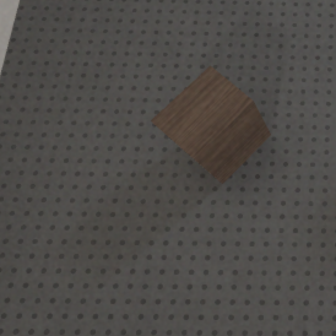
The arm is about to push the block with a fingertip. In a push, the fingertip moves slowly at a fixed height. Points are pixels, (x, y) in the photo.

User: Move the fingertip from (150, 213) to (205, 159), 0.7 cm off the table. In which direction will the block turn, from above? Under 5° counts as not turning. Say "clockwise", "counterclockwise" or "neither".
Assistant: neither
